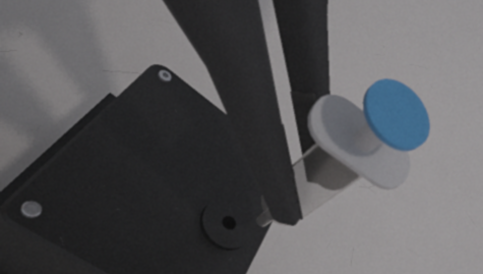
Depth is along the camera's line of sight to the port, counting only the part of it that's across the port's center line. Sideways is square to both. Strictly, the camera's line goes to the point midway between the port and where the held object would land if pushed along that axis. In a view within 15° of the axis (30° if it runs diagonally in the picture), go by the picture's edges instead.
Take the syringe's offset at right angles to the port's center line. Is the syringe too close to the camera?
No.
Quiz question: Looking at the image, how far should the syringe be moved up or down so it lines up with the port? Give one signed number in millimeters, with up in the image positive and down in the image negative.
+5.6 mm
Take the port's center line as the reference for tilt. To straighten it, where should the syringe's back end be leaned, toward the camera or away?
It should be leaned away from the camera.
